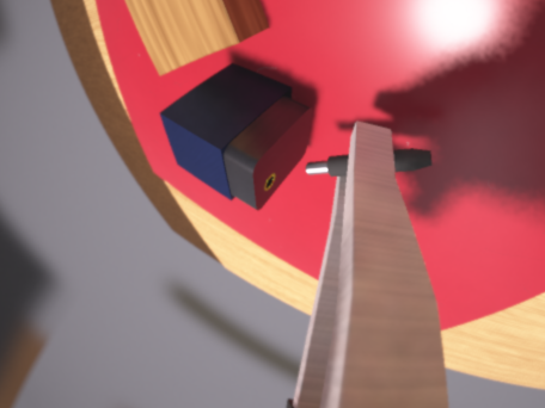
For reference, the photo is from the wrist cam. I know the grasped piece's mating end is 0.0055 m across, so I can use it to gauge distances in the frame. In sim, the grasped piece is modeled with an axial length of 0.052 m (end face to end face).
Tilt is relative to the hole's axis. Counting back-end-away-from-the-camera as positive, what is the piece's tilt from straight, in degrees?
-19 degrees
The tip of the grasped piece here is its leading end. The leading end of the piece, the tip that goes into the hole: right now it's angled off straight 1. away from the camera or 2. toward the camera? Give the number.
1
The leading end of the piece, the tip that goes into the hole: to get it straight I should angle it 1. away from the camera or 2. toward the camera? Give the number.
2
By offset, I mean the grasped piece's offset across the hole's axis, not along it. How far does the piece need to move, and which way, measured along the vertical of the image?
13.0 mm toward the bottom
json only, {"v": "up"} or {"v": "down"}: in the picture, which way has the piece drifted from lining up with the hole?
{"v": "up"}
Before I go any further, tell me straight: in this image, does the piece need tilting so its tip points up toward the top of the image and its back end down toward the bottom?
Yes
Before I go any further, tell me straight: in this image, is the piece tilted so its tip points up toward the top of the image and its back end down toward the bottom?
No
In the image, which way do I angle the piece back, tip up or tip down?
Tip up
